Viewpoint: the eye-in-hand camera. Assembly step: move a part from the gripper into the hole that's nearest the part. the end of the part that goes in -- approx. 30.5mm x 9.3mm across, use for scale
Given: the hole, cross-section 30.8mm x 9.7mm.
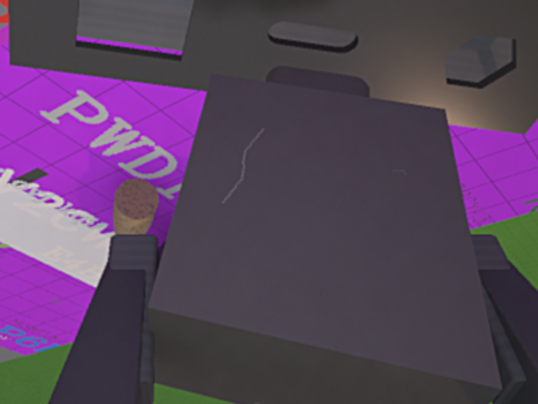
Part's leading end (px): (317, 82)
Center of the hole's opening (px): (313, 37)
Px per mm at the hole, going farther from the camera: 2.3
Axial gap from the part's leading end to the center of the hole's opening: 21.3 mm
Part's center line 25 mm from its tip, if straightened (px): (334, 147)
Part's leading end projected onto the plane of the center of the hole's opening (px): (305, 37)

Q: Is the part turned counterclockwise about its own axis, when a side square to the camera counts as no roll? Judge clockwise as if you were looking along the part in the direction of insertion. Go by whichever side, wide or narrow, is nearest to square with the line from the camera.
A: No

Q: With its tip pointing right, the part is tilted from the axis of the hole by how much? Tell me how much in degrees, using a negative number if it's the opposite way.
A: 12

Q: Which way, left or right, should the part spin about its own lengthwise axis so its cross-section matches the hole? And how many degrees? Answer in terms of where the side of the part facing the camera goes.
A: 10° right

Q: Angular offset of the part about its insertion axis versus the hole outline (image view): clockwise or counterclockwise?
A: counterclockwise

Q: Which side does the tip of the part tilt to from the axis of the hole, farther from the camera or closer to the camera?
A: Farther

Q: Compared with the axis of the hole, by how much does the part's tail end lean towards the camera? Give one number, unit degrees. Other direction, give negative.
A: 4
